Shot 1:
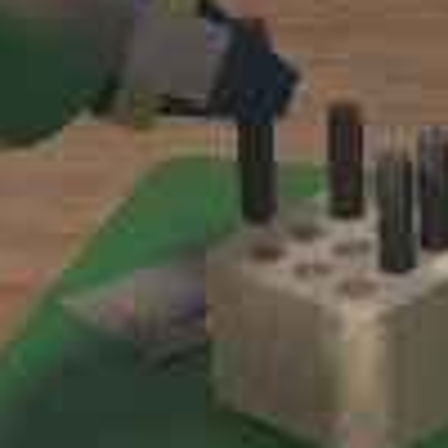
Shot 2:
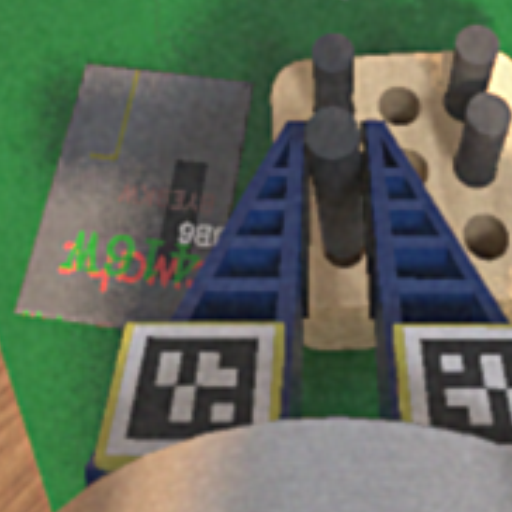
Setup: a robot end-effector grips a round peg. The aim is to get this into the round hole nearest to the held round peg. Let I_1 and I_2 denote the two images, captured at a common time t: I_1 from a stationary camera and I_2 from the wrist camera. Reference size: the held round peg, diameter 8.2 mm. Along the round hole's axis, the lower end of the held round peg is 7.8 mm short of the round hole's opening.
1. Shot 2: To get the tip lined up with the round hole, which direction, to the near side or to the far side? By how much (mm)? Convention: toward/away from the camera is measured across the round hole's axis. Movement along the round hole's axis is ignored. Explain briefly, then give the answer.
Shot 2: tip at [343, 240], round hole at [343, 244]
Shot 1: tip at [259, 224], round hole at [266, 253]
Let g be the gap along the axis, d the offset away from shot 2's camera, and s the offset to the right in shot 2
s ≈ 0.0 mm
In shot 2 it looks 0.6 mm out along the axis: 0.28 g + 0.96 d = 0.6
In shot 1 it looks 6.6 mm out along the axis: 0.9 g + 0.29 d - 0.33 s = 6.6
Solving: g = 7.9 mm, d = -1.7 mm
=> far side, 1.7 mm

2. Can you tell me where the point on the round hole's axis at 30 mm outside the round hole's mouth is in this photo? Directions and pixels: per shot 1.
[260, 133]

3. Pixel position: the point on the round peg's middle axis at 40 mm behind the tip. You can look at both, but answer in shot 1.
[250, 58]

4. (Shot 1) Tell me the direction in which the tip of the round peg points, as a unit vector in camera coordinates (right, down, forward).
[0.07, 0.92, 0.38]

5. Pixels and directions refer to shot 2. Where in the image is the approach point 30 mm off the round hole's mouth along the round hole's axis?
[343, 191]

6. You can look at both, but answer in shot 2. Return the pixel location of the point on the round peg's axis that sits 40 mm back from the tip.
[334, 155]

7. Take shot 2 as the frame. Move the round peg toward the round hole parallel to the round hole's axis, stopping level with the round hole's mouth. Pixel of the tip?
[343, 252]

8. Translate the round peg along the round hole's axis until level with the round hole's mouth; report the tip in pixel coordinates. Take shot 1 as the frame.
[261, 255]
